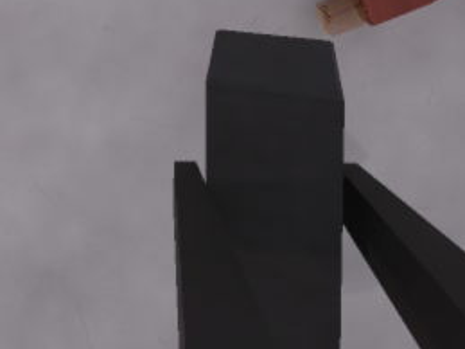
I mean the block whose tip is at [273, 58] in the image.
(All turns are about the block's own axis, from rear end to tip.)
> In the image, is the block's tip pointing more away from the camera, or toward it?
Toward

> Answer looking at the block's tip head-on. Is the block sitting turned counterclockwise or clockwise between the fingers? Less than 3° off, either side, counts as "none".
Clockwise

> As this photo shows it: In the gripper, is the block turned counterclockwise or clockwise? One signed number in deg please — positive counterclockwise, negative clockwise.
-18

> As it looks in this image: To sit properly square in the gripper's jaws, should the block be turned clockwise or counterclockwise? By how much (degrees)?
Counterclockwise, 18°
